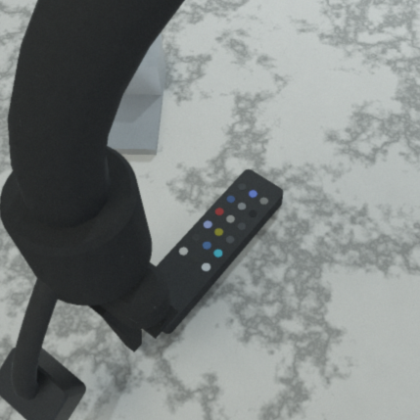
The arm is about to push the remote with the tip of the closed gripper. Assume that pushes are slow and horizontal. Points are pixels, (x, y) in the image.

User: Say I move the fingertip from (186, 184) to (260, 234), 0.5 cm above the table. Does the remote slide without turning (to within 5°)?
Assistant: No
